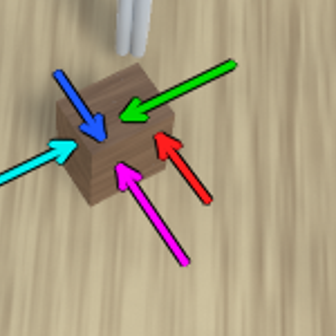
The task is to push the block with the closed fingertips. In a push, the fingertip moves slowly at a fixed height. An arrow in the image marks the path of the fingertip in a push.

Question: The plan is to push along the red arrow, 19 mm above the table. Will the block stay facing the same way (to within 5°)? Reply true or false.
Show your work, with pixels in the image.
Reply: The push goes from (207, 200) to (159, 136).
In the image, it goes mostly up.
The center of mass is at (113, 136). Projected to the push's height, it's at (112, 141).
The push's line passes right of the center of mass.
Pushing up, right of the center of mass, turns it counterclockwise.
Answer: false
